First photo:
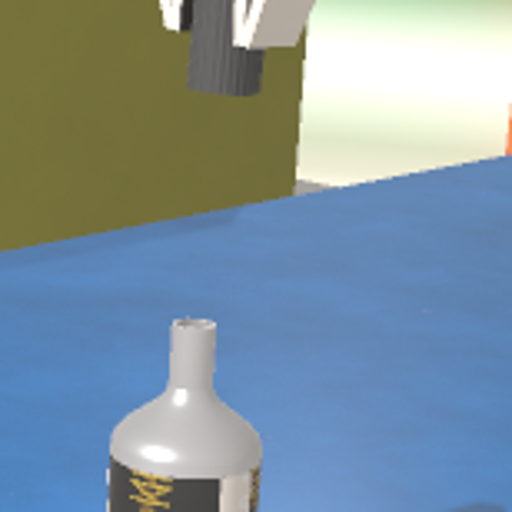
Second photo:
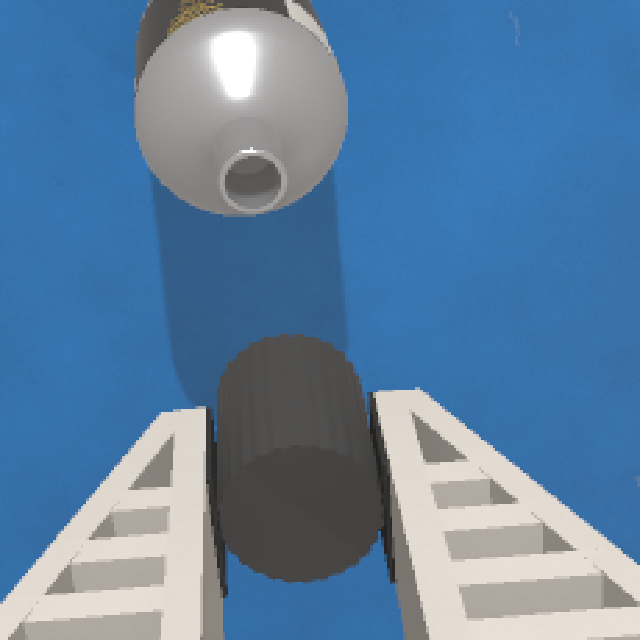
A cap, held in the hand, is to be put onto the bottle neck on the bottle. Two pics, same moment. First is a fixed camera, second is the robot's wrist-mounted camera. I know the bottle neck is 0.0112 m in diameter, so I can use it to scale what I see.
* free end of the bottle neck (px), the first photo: (194, 323)
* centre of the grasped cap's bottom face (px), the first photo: (223, 89)
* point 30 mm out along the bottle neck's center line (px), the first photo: (202, 206)
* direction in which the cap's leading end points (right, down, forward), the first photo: [-0.10, 0.94, 0.31]
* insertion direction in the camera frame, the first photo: [-0.08, 0.95, 0.29]
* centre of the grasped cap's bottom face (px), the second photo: (289, 397)
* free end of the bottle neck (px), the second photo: (253, 182)
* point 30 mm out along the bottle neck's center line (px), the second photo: (267, 262)
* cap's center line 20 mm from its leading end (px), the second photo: (298, 491)
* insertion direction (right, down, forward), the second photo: [-0.02, -0.41, 0.91]
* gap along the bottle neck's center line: 58.7 mm
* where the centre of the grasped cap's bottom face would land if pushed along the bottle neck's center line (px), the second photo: (256, 209)
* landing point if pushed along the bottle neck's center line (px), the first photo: (208, 321)

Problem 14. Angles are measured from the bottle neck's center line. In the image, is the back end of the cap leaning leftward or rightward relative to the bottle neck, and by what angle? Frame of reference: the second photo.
Leftward, 2°

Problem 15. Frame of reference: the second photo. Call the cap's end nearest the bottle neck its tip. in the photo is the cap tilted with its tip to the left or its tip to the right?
right

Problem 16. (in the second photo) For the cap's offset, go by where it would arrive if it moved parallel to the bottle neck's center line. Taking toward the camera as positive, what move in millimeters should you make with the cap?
4.8 mm

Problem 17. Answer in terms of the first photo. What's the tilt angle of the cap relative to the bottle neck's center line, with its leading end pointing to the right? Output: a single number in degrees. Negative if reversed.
-1
